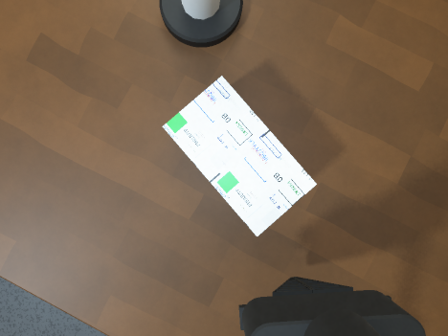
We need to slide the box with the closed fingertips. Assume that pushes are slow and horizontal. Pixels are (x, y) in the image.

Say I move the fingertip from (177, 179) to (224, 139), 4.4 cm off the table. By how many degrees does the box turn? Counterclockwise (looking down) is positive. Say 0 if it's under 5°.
-36
